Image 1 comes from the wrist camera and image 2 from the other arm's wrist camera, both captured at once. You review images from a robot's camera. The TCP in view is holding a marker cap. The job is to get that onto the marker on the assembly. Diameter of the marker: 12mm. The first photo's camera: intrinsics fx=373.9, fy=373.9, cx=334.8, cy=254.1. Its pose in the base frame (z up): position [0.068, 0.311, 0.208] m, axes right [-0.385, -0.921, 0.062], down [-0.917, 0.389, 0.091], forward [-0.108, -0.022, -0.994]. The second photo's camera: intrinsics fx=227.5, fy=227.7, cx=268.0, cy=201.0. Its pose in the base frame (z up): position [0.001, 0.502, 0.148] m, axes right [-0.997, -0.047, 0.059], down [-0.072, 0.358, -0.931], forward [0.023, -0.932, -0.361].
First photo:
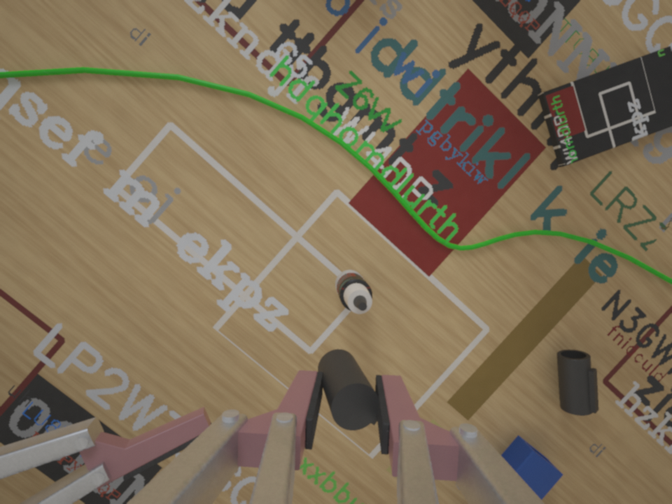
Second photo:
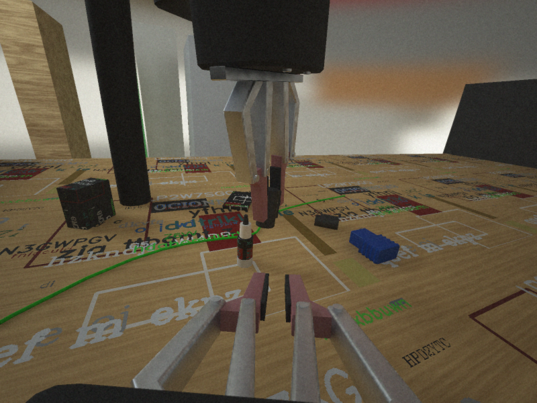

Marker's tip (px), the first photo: (362, 306)
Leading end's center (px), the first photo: (337, 367)
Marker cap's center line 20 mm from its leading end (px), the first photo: (347, 389)
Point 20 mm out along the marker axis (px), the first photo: (370, 319)
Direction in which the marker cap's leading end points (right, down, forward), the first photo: [-0.18, -0.11, 0.98]
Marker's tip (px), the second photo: (245, 215)
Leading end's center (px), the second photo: (265, 224)
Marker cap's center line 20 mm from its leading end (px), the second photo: (267, 203)
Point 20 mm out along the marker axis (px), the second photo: (246, 195)
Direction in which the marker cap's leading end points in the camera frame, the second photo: [-0.13, 0.96, 0.26]
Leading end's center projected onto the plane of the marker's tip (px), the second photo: (264, 226)
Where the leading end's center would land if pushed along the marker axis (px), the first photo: (336, 366)
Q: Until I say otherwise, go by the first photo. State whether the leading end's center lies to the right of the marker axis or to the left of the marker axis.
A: Left
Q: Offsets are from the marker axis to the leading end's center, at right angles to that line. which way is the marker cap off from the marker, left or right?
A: left
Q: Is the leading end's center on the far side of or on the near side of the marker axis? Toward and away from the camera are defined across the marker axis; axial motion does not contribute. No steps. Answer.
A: Far side
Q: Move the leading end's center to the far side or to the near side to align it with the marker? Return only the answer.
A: Near side
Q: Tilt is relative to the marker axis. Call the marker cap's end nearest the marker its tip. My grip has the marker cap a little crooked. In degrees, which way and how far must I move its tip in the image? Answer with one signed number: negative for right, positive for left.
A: -6°
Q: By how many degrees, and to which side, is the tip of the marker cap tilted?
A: 6° to the left
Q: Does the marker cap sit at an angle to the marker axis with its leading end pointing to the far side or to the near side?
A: Near side
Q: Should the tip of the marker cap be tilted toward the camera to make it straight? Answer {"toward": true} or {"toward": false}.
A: {"toward": false}
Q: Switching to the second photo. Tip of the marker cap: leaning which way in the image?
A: Left
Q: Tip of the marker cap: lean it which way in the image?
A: Right
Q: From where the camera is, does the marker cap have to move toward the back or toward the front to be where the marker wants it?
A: back
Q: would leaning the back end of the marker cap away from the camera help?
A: no
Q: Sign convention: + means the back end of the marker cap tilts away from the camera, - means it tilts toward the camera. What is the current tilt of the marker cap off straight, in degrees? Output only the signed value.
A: +6
